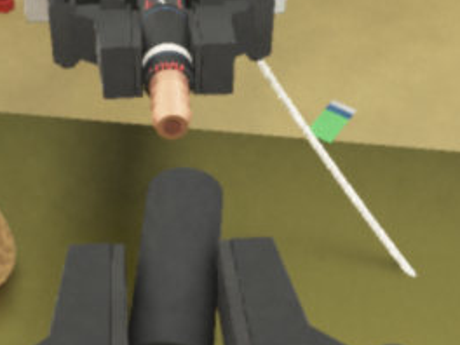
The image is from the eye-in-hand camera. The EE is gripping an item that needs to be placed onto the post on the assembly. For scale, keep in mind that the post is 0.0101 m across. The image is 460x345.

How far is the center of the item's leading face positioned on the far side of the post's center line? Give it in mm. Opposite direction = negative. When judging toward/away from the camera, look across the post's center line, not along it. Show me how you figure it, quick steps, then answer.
Leading end at (185, 193), post at (172, 127)
Gap along the axis ≈ 29.5 mm
Pushed straight on, it lands at (176, 101)
Its miss has a component of 24.8 px towards the camera
Scale that way ≈ 3.22 px/mm
Offset = 24.8 / 3.22 = 7.7 mm
=> -7.7

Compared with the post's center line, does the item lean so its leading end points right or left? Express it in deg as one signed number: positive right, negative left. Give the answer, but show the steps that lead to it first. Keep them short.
Leading end at (185, 193)
30 mm back along its center line: (173, 311)
If it were straight, that would be at (196, 311)
The difference has a component of 23.1 px left
At about 5.35 px/mm, that's 23.1 / 5.35 = 4.3 mm
Its back end leans asin(4.3 / 30) = 8° that way, so its leading end points right
=> 8
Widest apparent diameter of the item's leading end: 75 px
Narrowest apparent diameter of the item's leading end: 51 px
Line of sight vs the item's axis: 47°
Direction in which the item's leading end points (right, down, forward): [0.10, -0.81, 0.58]
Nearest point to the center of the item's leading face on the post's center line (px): (180, 217)
